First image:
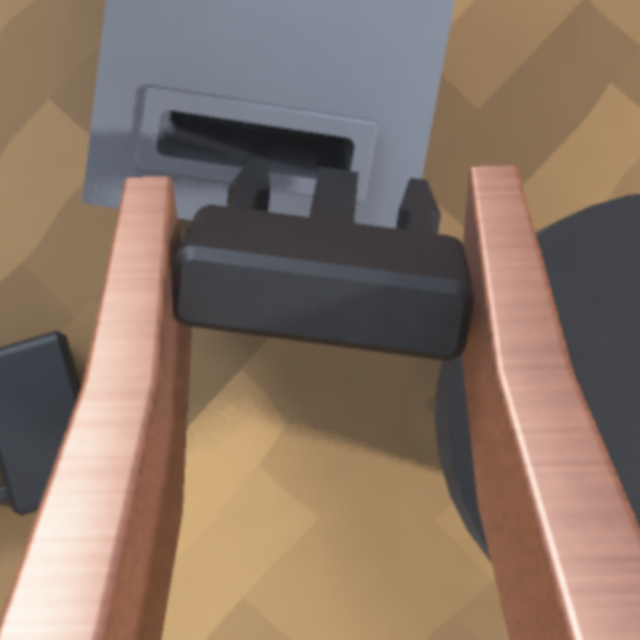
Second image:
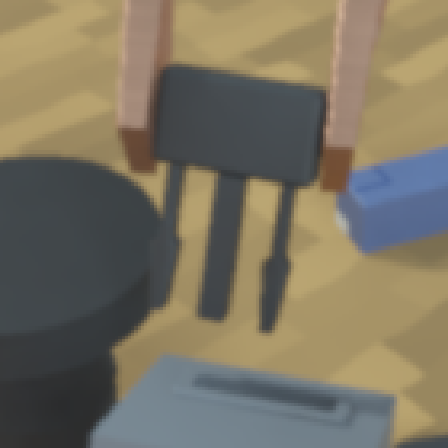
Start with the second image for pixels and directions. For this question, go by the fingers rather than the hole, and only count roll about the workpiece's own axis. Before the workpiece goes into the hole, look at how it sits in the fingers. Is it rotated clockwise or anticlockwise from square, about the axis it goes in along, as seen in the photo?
It's rotated clockwise from square.
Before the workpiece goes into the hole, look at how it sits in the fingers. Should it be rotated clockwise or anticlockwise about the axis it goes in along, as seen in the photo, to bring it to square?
It should be rotated anticlockwise.
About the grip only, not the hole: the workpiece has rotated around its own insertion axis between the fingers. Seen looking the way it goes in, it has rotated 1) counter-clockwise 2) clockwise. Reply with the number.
2
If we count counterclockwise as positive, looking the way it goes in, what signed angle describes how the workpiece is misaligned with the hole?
2°
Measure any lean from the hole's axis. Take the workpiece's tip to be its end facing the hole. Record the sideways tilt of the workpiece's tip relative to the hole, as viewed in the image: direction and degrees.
Left, 4°
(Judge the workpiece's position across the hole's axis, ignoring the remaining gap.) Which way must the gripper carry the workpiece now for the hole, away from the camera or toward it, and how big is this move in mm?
Toward the camera, 3.4 mm.
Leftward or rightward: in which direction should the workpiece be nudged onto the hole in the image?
Rightward
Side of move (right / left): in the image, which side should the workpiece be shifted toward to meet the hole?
Right
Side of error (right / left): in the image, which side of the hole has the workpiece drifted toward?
Left
